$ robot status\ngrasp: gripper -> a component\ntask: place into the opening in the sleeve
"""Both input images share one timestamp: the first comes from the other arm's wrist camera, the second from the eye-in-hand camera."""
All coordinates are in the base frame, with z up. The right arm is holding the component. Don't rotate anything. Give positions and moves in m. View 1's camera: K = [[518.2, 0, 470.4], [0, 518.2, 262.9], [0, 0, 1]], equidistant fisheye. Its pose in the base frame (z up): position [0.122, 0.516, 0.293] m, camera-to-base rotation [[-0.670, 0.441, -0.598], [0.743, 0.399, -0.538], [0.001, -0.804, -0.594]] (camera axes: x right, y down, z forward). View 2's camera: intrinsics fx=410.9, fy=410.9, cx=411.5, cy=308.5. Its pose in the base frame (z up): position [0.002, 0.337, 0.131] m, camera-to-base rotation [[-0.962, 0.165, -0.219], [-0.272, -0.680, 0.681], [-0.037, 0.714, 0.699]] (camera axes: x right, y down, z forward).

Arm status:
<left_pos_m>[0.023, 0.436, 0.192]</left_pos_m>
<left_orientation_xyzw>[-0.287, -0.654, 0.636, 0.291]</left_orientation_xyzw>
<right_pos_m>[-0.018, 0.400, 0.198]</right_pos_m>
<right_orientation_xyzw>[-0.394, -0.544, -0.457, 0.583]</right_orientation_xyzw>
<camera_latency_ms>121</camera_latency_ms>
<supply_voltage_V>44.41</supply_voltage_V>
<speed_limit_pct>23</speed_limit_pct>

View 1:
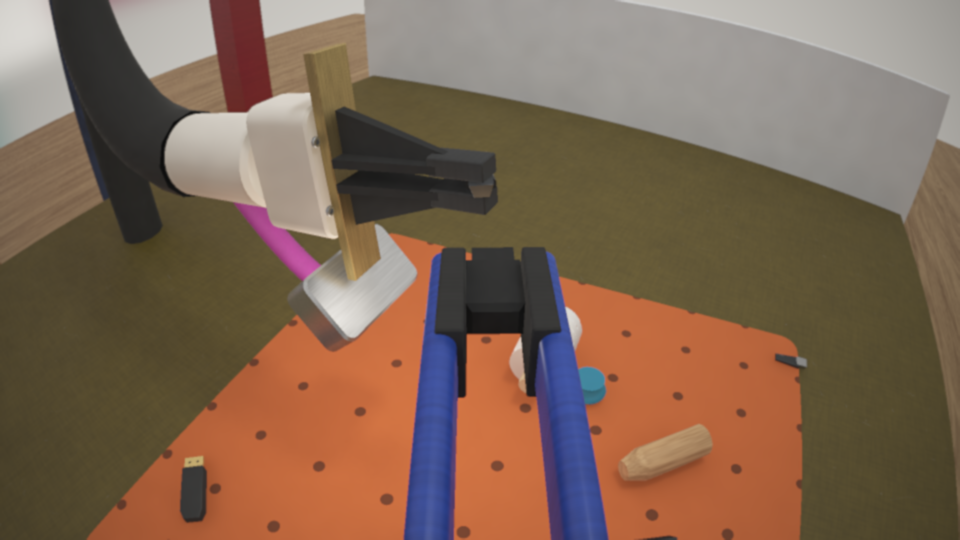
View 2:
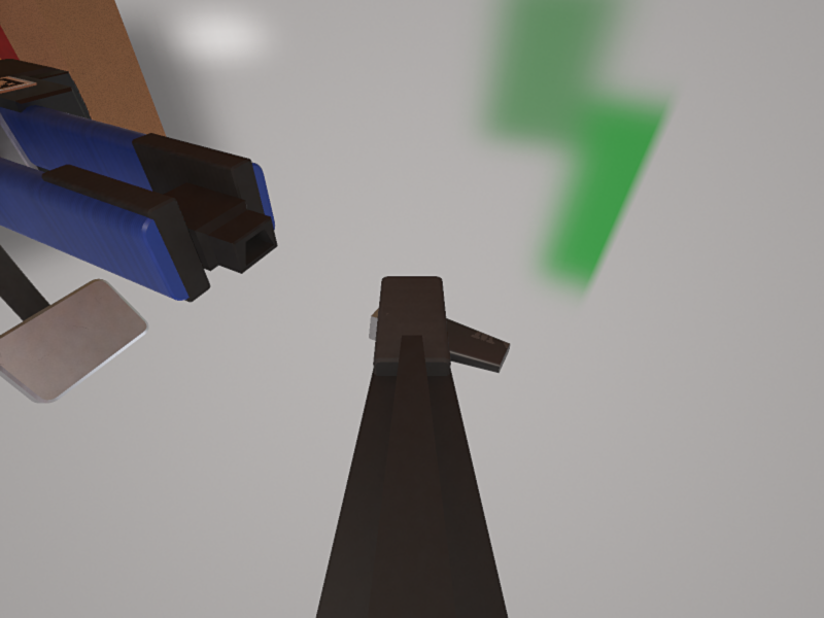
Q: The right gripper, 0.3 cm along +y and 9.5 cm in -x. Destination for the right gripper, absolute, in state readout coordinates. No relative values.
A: [-0.113, 0.403, 0.198]
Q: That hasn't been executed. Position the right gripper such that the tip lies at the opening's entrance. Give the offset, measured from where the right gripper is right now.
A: [0.025, 0.026, -0.005]
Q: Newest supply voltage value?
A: 44.41 V
